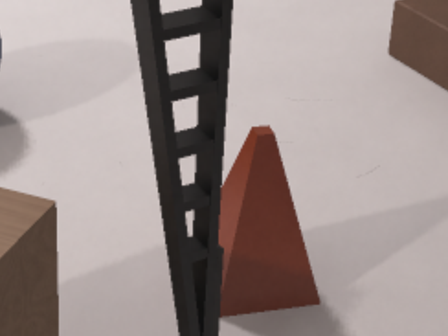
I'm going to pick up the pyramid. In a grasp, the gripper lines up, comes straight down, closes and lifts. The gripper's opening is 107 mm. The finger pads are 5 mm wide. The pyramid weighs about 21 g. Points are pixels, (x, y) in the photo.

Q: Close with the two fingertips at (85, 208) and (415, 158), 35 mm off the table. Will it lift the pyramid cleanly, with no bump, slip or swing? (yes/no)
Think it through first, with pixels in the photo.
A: Way in: clear.
The fingers overlap it by 19 mm from their tips.
Width at the pads: 14 mm
Once gripped, the pads press on it about 15° from head-on.
Weight: about 21 g
Center of mass: (255, 238), 2 mm horizontally from the middle of where it's gripped
The pads can hold that.
Answer: yes
